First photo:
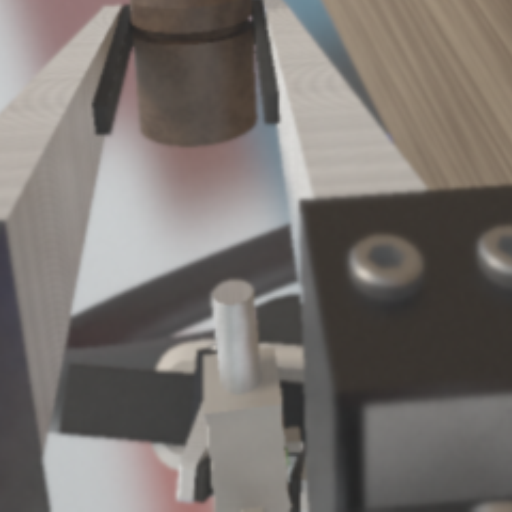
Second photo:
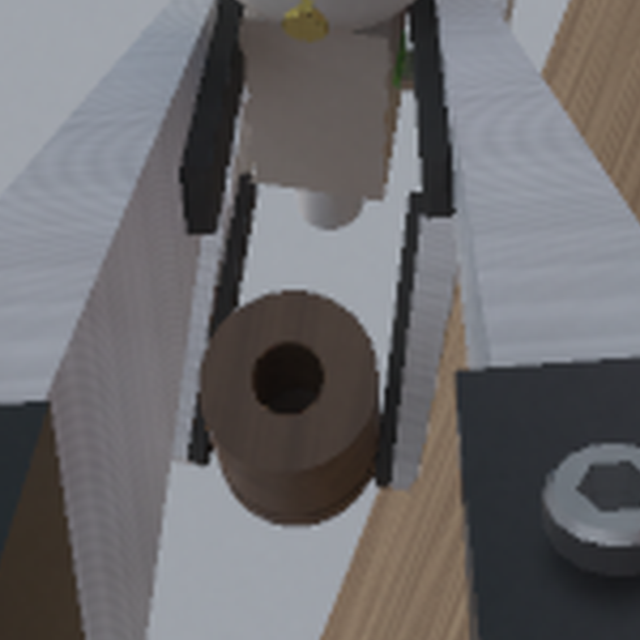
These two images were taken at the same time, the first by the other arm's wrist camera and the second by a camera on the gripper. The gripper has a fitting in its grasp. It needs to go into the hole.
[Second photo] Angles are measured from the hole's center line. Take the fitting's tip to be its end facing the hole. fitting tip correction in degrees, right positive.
2

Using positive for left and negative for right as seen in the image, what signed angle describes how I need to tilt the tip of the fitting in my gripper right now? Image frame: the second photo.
-2°

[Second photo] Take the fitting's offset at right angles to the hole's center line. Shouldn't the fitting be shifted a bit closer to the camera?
Yes

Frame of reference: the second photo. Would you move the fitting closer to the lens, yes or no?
Yes

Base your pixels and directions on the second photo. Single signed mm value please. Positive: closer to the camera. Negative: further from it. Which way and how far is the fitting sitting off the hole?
-8.2

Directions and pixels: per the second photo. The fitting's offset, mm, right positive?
6.8 mm
